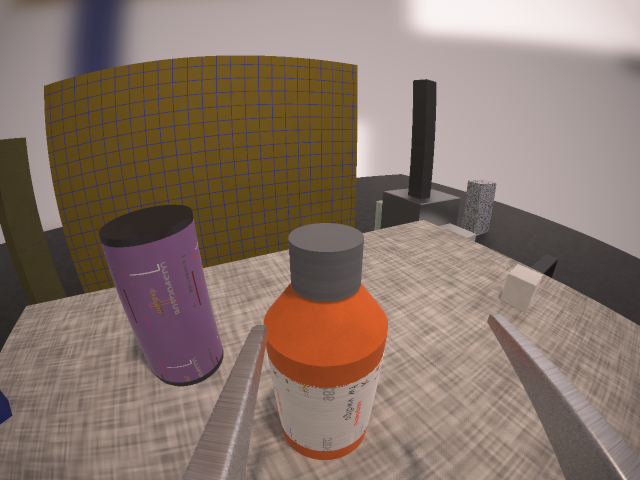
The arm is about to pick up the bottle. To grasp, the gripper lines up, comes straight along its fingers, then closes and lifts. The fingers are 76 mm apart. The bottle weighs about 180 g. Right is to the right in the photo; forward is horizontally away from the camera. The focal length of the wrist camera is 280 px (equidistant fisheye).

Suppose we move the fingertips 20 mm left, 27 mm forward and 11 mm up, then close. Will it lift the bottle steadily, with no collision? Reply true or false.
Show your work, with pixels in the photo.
Open fingertips: [225, 258] and [419, 257]
Their height above the table: 123 mm
Way in: clear.
The fingers overlap it by 12 mm from their tips.
Width at the pads: 26 mm
Once gripped, the pads press on it about 10° from head-on.
Weight: about 180 g
Center of mass: [325, 373]
The pads can hold that.
Answer: true

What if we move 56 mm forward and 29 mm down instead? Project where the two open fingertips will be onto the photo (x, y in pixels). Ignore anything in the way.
[289, 301] and [426, 298]

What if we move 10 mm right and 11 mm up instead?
[297, 302] and [518, 290]

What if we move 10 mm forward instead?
[272, 310] and [476, 302]

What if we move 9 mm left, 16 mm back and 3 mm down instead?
[230, 370] and [484, 357]
